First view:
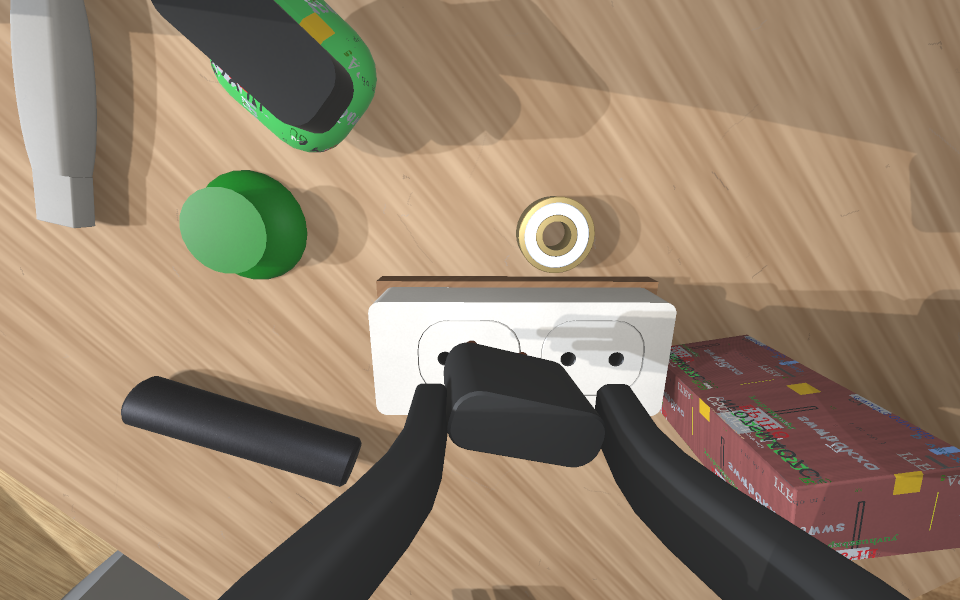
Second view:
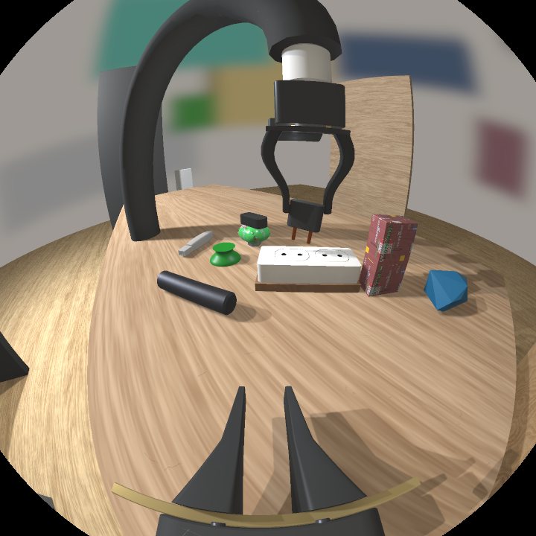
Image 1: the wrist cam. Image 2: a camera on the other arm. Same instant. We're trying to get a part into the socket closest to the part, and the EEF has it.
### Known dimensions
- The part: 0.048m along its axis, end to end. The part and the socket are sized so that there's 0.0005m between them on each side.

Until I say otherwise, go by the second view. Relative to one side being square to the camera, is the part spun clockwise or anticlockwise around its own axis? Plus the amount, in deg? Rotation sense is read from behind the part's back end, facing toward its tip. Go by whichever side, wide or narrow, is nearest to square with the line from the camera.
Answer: 8° clockwise
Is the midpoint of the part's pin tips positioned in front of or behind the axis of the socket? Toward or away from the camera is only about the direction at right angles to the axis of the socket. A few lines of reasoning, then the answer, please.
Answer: The second view: tip at [300, 241], socket at [291, 254]
The first view: tip at [496, 351], socket at [469, 358]
Let g be the gap along the axis, d the offset away from the second view's camera, and s the offset to the right in the second view
s ≈ 9.6 mm
In the second view it looks 15.9 mm out along the axis: 0.9 g + 0.44 d - 0.01 s = 15.9
In the first view it looks -3.3 mm out along the axis: 0.43 g - 0.91 d = -3.3
Solving: g = 13.0 mm, d = 9.8 mm
Answer: Behind
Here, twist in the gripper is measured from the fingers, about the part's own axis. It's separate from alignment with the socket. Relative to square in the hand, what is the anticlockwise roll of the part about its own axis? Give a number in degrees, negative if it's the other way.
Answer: -16
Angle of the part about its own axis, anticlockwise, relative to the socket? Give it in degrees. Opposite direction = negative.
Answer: -16
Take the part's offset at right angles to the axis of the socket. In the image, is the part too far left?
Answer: No
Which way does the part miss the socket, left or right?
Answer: right
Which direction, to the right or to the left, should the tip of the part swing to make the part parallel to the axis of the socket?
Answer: Right
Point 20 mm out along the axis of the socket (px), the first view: [467, 383]
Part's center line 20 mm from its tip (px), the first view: [507, 377]
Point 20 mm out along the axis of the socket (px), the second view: [292, 238]
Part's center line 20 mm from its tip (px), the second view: [303, 225]
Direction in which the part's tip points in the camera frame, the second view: [-0.10, 0.87, 0.48]
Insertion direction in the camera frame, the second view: [0.02, 0.88, 0.48]
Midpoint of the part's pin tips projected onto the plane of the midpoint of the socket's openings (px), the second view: [300, 251]
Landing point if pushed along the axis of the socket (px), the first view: [495, 337]
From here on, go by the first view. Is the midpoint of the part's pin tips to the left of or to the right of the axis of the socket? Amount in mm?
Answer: 10.4 mm right
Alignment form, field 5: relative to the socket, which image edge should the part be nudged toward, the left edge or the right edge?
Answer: Left edge
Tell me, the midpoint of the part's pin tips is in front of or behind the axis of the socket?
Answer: In front
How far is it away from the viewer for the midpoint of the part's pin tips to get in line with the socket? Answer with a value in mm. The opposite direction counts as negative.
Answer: +9.0
